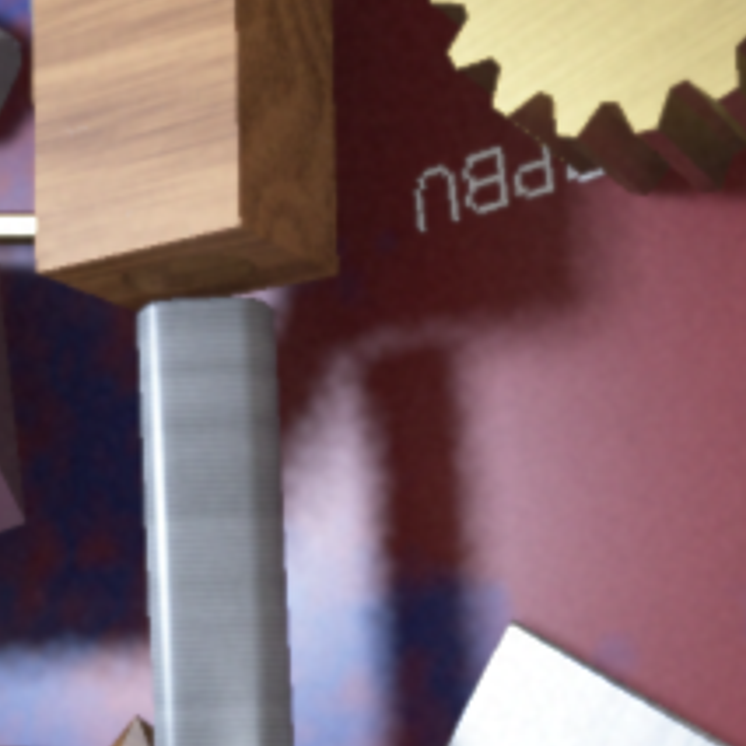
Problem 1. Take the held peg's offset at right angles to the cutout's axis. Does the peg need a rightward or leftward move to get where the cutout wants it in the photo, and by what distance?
Leftward, 1.7 mm
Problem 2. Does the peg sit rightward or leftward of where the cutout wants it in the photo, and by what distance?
Rightward, 1.7 mm
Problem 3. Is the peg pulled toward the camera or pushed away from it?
pushed
